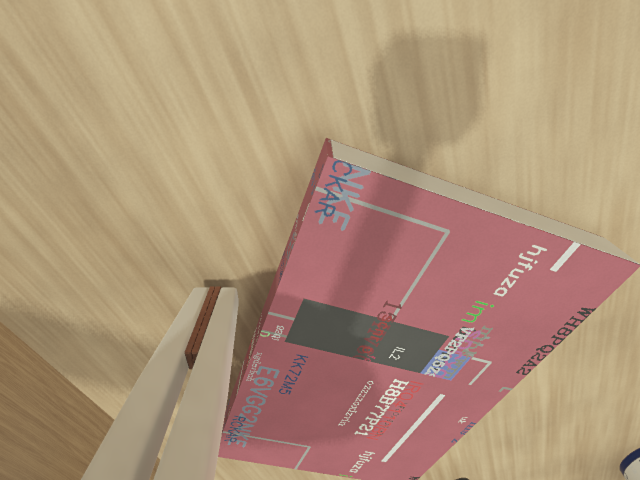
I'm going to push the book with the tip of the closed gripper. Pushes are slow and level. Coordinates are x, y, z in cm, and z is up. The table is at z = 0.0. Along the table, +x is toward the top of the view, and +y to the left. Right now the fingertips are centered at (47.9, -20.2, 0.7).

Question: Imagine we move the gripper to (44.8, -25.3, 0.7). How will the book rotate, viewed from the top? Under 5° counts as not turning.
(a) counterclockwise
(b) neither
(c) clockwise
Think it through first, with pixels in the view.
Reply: The push goes from (217, 293) to (325, 337).
In the view, it goes mostly right.
The center of mass is at (379, 362). Projected to the push's height, it's at (378, 356).
The push's line passes through the center of mass.
Pushing right, through the center of mass, slides it with almost no turn.
Answer: b

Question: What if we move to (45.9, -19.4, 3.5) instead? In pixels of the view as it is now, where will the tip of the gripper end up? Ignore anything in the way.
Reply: (190, 372)

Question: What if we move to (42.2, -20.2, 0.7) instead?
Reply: (233, 372)
